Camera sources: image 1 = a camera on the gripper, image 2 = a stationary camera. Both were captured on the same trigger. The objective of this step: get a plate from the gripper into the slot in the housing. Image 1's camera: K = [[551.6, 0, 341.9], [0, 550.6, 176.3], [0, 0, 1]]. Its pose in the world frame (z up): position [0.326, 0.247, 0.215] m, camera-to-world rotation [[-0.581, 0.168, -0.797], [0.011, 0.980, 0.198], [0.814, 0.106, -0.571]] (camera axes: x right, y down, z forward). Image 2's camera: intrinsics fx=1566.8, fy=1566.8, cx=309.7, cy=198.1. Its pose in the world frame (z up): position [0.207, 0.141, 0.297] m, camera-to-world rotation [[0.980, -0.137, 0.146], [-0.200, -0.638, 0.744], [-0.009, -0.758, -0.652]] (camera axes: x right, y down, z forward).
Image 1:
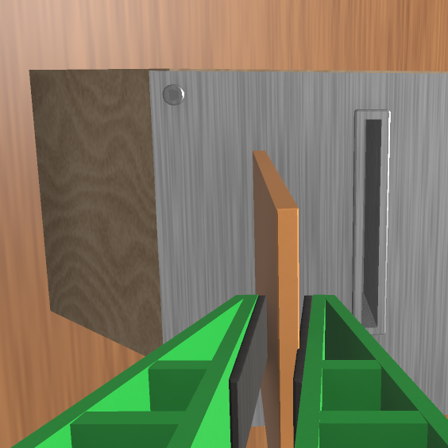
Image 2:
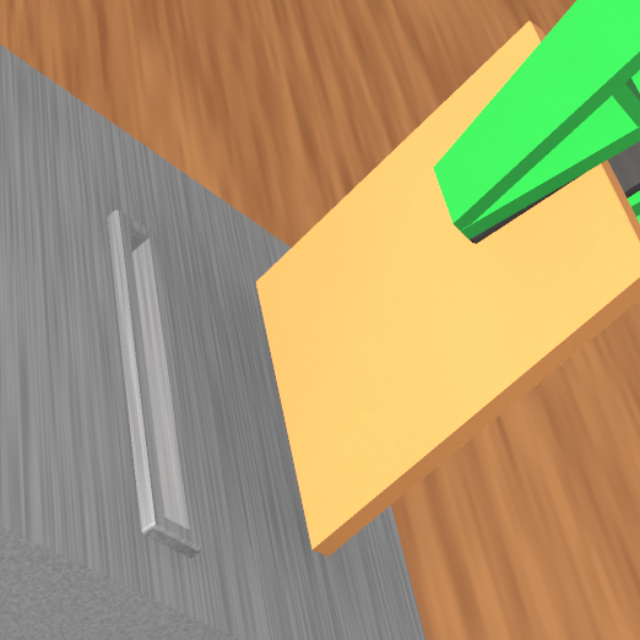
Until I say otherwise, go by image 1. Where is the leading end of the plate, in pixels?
(260, 256)
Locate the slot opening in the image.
(371, 227)
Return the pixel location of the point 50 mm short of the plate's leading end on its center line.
(281, 353)
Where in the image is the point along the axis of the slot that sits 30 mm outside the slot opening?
(395, 266)
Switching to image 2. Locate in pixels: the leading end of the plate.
(288, 408)
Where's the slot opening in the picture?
(156, 363)
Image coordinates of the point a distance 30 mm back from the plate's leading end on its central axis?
(428, 282)
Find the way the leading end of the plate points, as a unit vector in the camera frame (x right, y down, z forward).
[-0.66, 0.64, 0.40]
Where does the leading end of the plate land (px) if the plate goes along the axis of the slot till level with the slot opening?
(286, 410)
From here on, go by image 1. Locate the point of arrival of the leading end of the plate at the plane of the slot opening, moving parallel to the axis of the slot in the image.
(260, 255)
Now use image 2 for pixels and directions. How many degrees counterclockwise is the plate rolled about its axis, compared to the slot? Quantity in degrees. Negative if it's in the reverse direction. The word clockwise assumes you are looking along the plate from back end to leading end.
0
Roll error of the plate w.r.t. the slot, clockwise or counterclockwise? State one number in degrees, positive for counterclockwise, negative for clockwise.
0
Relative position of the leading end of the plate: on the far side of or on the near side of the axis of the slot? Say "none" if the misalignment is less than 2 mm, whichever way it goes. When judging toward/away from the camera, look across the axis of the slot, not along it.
Far side
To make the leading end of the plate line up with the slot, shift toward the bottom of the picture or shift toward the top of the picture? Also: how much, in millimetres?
Up, 16 mm
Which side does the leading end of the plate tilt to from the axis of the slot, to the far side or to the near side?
Far side
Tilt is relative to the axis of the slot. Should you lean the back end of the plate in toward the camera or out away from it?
away
